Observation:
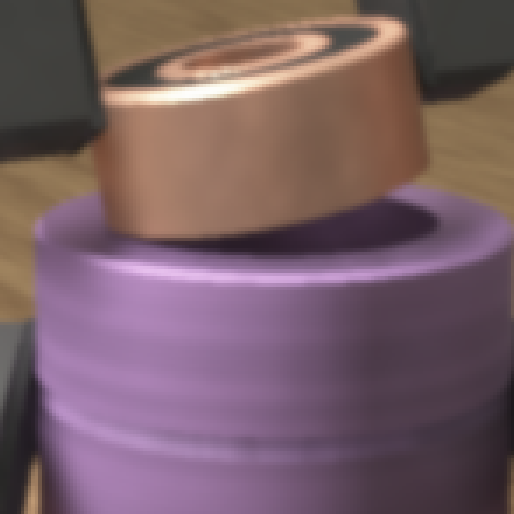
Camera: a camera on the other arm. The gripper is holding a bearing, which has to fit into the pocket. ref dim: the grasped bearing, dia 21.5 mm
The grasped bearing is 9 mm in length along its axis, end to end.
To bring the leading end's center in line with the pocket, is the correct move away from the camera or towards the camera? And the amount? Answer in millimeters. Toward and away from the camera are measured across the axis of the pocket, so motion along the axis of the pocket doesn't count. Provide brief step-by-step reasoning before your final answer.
Leading end at [267, 186], pocket at [274, 218]
Gap along the axis ≈ 3.0 mm
Pushed straight in, it lands at [267, 232]
Its miss has a component of 13.8 px towards the camera
Scale that way ≈ 3.2 px/mm
Offset = 13.8 / 3.2 = 4.3 mm
Answer: Away, 4.3 mm
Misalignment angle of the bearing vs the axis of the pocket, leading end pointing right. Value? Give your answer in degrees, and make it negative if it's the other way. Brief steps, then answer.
Leading end at [267, 186]
10 mm back along its center line: [238, 37]
If it were straight, that would be at [267, 34]
The difference has a component of 28.6 px left
At about 15.48 px/mm, that's 28.6 / 15.48 = 1.8 mm
Its rear end leans asin(1.8 / 10) = 10° that way, so its leading end points right
Answer: +10
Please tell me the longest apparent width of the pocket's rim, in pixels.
330 px
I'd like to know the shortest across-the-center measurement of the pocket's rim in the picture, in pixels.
69 px
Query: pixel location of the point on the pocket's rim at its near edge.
[274, 256]
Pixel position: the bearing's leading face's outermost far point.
[266, 152]
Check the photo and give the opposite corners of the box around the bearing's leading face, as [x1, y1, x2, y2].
[105, 142, 430, 238]
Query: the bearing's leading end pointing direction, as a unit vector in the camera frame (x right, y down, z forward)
[0.19, 0.97, 0.13]
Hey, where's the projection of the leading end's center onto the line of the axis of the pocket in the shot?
[274, 174]
